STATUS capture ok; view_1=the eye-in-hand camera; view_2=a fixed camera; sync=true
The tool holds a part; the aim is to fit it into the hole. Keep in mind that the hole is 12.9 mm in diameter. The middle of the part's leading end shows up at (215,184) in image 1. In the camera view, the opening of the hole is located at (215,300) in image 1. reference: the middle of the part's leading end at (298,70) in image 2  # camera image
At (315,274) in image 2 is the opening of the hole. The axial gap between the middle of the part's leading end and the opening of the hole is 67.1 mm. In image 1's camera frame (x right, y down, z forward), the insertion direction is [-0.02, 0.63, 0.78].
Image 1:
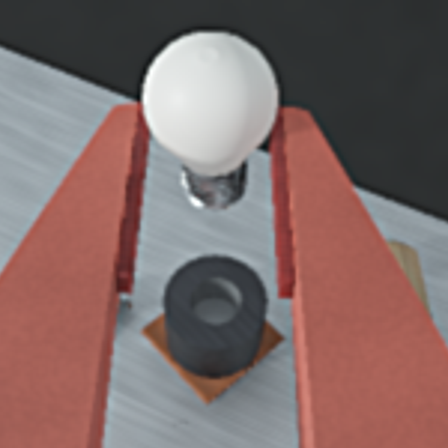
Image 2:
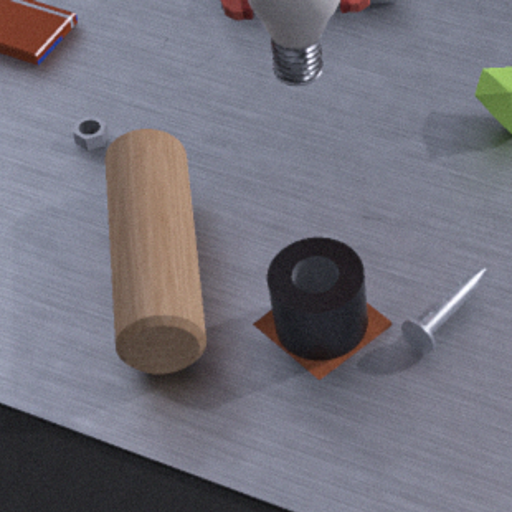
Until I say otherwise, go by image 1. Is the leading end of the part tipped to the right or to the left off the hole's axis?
right
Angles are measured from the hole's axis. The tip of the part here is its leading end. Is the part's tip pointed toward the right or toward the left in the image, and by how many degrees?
Toward the right, 3°
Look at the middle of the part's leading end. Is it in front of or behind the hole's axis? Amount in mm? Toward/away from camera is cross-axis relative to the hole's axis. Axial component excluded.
in front, 8 mm
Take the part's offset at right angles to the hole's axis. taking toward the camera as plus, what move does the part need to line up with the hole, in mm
-8 mm
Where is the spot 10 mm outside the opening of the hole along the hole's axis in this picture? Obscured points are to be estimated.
(216,283)
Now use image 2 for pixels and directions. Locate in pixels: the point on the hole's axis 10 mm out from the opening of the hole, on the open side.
(312,251)
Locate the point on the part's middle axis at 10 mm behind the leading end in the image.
(296,37)
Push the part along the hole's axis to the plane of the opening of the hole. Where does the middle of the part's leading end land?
(319,252)
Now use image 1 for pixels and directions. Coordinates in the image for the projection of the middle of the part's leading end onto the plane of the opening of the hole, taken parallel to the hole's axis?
(209,328)
